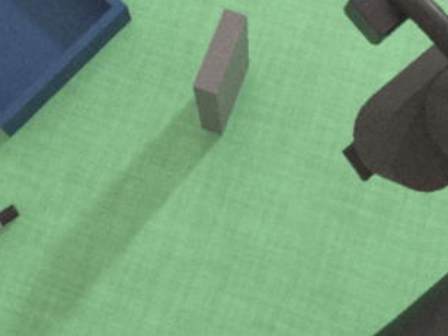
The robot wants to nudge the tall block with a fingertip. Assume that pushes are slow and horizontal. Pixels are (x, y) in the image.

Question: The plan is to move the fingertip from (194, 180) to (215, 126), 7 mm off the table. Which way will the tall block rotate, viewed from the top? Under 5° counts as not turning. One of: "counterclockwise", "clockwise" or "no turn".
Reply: no turn
